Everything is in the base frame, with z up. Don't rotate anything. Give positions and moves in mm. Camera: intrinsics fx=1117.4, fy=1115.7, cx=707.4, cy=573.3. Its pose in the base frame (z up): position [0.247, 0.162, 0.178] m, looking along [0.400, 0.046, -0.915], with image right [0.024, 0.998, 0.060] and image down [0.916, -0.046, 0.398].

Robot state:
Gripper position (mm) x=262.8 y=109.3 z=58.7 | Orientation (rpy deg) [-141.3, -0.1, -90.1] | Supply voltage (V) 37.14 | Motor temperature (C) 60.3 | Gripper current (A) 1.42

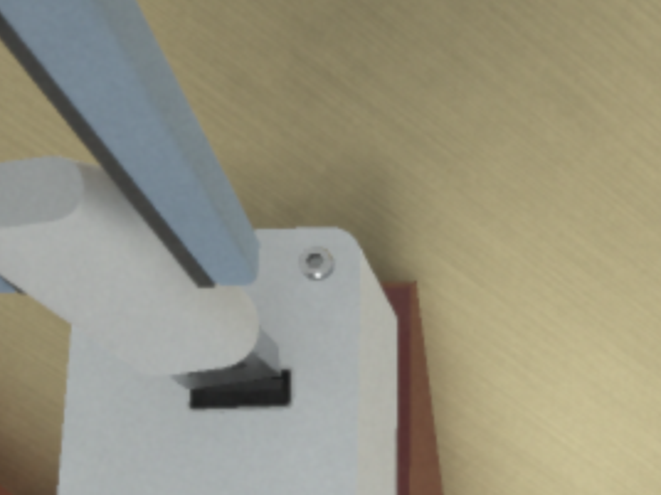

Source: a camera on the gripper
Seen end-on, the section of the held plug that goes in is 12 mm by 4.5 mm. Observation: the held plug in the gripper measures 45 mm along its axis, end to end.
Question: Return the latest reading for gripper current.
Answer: 1.42 A
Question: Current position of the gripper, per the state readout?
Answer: x=262.8 y=109.3 z=58.7
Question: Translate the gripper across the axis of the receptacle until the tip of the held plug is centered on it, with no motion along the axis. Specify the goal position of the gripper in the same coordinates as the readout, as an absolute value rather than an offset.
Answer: x=265.1 y=110.2 z=60.4
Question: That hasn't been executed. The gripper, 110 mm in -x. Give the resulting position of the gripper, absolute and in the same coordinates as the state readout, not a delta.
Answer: x=152.8 y=109.3 z=58.7
